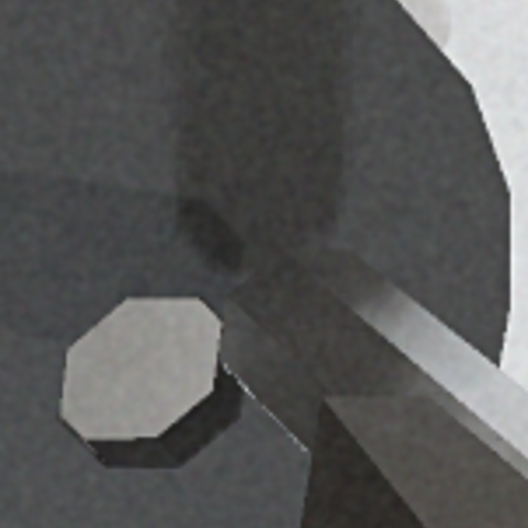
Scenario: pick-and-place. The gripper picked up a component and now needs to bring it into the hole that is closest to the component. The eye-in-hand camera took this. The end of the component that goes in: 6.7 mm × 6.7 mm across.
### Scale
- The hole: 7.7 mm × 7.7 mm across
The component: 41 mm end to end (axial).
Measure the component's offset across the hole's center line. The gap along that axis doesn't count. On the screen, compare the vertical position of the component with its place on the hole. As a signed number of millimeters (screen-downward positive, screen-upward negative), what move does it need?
+4.4 mm
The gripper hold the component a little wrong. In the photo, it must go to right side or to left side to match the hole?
Left side
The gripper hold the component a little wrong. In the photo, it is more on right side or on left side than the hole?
Right side
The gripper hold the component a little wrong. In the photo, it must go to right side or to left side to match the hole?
Left side
